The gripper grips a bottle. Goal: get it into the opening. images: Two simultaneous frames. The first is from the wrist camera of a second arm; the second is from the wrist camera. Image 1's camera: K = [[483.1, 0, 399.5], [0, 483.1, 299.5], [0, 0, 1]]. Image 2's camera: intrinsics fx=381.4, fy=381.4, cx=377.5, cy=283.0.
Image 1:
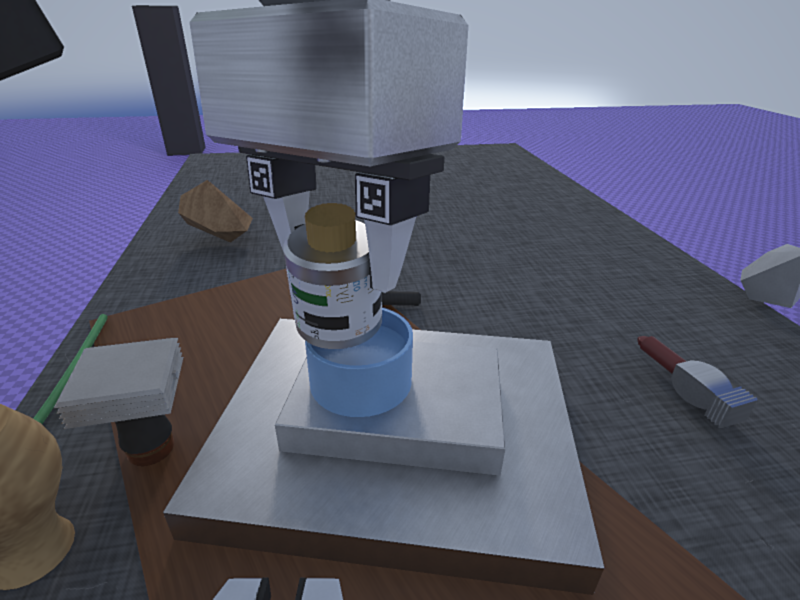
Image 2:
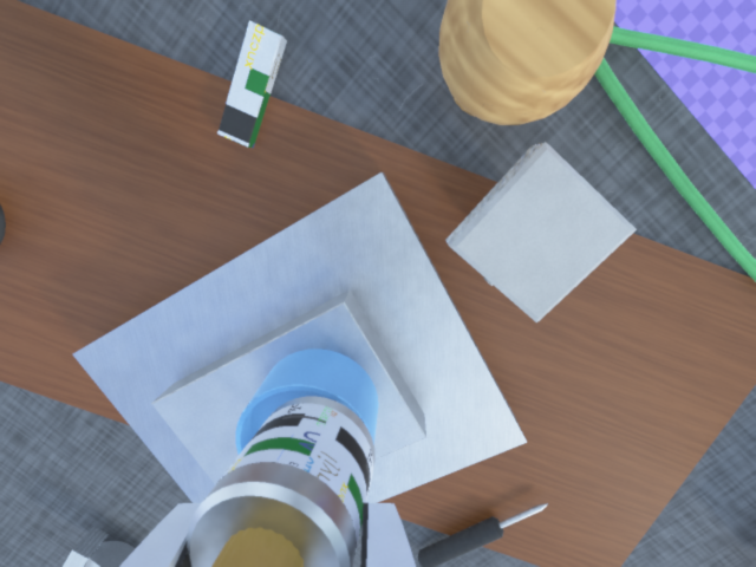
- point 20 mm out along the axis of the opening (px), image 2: (288, 488)
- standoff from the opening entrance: 6.9 mm
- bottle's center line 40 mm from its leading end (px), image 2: (275, 540)
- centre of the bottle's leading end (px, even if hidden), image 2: (318, 447)
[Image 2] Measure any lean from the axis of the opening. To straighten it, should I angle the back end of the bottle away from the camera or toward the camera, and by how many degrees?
Away from the camera, 4 degrees
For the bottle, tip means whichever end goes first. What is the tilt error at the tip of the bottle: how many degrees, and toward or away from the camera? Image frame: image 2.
4° away from the camera
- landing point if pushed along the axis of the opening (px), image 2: (322, 435)
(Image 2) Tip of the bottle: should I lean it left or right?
Left.
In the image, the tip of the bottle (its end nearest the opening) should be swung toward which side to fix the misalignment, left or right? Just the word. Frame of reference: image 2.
left
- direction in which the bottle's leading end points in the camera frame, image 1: [-0.01, 0.79, 0.62]
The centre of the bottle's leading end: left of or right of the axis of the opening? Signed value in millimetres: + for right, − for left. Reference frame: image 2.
+5.3
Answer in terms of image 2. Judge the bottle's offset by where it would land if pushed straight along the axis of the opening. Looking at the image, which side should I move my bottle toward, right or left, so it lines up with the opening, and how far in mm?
Left, 5.3 mm
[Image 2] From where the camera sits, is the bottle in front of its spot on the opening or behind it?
in front
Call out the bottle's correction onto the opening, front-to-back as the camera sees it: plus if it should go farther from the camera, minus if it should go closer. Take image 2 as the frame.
+7.9 mm
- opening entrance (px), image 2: (303, 447)
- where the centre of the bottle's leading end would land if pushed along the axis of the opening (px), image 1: (340, 333)
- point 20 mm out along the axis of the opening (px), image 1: (358, 299)
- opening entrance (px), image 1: (359, 333)
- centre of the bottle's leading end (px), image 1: (339, 322)
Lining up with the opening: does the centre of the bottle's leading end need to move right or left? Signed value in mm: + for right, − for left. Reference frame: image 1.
+9.5
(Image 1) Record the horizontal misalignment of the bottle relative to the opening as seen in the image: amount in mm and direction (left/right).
9.5 mm left
